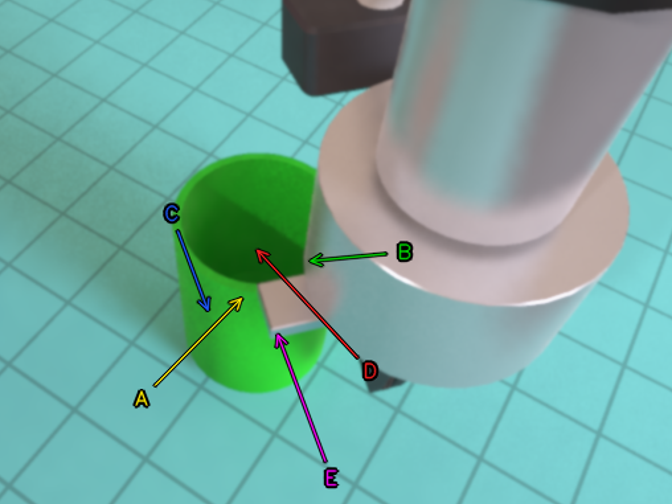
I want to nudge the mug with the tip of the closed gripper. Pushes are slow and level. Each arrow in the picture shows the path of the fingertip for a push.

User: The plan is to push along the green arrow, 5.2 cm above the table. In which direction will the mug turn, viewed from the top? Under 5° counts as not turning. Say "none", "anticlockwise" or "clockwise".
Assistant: none
